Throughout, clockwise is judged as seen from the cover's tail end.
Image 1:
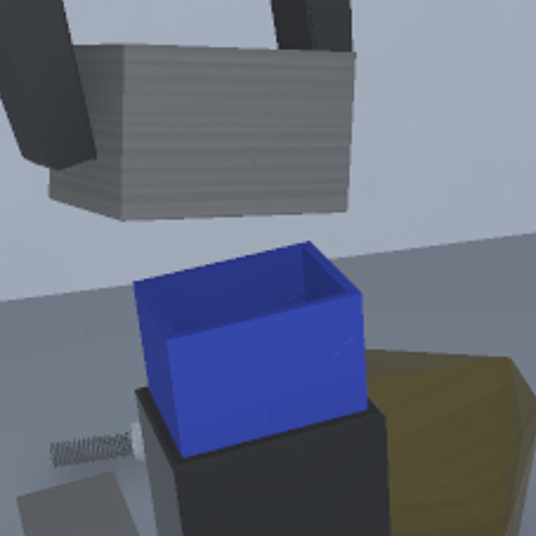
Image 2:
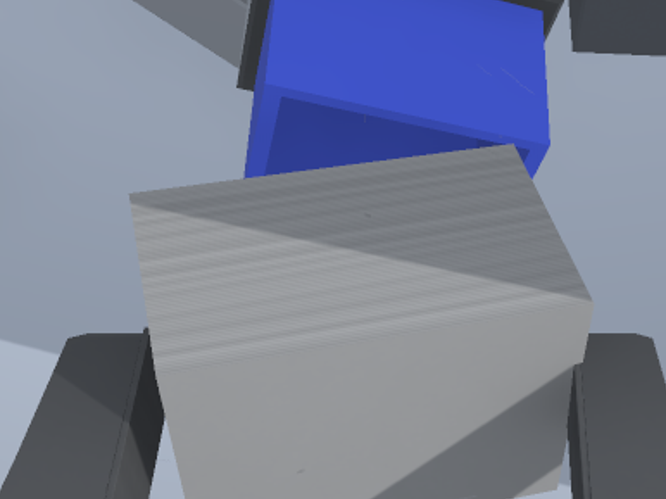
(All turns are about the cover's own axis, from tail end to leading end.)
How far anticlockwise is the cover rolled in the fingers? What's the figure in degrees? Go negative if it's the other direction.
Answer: -3

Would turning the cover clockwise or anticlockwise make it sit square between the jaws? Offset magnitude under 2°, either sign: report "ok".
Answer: Anticlockwise

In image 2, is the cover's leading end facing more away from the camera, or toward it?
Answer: Away
